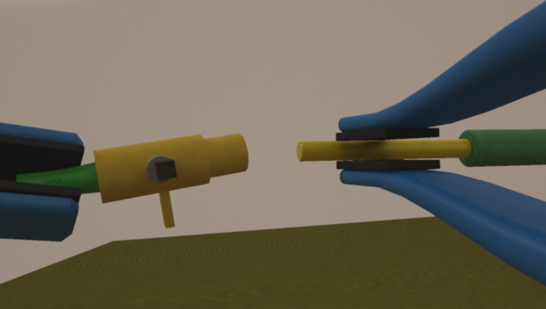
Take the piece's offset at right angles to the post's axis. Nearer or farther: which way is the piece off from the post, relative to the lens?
Farther

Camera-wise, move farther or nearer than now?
Nearer

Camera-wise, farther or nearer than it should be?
Farther

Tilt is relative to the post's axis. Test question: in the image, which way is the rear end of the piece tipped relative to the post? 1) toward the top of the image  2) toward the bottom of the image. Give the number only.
2

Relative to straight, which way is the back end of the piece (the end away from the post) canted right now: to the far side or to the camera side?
Camera side
